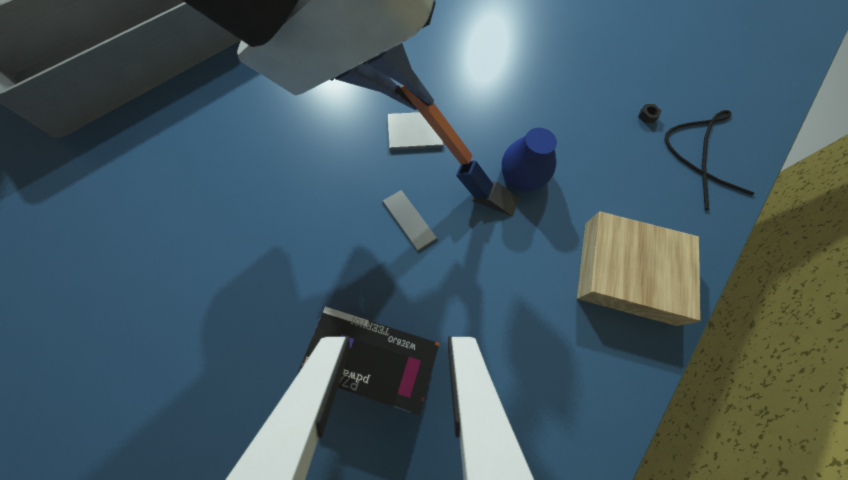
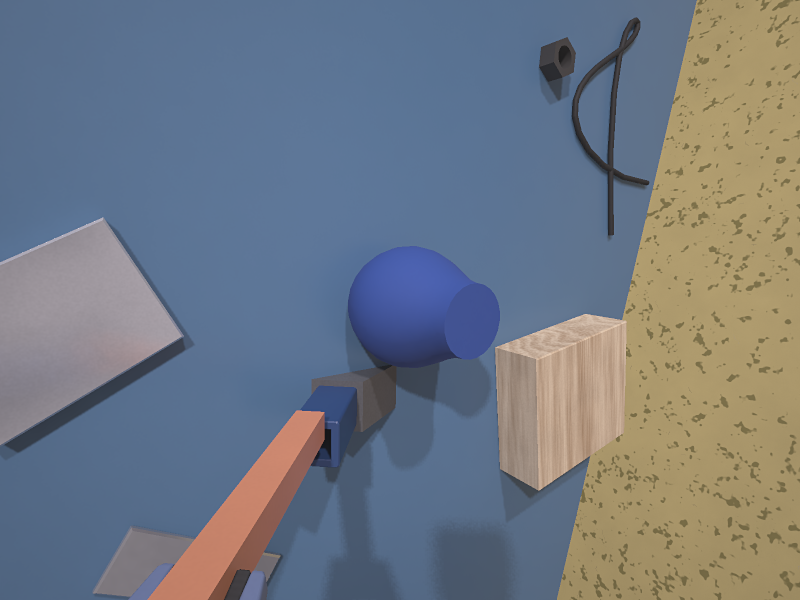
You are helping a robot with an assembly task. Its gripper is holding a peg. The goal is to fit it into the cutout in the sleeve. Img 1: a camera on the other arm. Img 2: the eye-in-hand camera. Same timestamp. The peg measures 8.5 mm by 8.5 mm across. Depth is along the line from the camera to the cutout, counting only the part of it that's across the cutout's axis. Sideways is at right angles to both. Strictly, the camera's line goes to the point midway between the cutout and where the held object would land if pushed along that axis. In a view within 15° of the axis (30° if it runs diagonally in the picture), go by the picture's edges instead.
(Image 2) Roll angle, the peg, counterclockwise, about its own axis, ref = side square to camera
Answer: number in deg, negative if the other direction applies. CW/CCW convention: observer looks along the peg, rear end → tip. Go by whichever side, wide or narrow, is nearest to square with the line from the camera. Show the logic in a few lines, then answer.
Across its tip, its midline runs from [298, 423] to [323, 424]
Square to the camera, that would run from [300, 417] to [321, 430]
So it's rolled about 32° counterclockwise
Answer: 32
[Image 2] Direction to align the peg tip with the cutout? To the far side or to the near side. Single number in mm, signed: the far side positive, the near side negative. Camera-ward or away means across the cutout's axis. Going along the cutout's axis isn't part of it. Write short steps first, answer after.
Image 2: tip at [311, 424], cutout at [314, 444]
Image 1: tip at [467, 160], cutout at [465, 167]
Let g be the gap along the axis, d the offset away from image 2's camera, and s the offset to the right in image 2
s ≈ -4.1 mm
In image 2 it looks -4.3 mm out along the axis: 0.5 g + 0.87 d + 0.02 s = -4.3
In image 1 it looks 4.0 mm out along the axis: 0.82 g - 0.12 d - 0.56 s = 4.0
Solving: g = 1.3 mm, d = -5.6 mm
Answer: 5.6
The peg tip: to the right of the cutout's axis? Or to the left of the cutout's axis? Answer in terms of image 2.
left
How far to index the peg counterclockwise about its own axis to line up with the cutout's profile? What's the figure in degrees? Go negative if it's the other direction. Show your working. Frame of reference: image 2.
Across its tip, its midline runs from [298, 423] to [323, 424]
Matched to the cutout, that would run from [298, 423] to [323, 424]
So it's rolled about 0°
Answer: 0
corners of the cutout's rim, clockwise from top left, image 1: [463, 163], [472, 162], [468, 172], [458, 173]
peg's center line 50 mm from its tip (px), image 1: [432, 114]
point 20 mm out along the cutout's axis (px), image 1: [452, 151]
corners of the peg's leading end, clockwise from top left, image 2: [298, 411], [323, 412], [323, 436], [299, 435]
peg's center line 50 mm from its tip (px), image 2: [238, 534]
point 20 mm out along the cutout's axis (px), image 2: [294, 479]
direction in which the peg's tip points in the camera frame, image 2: [0.08, -0.14, 0.99]
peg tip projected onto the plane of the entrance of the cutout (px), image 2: [312, 422]
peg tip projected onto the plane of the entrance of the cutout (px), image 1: [467, 161]
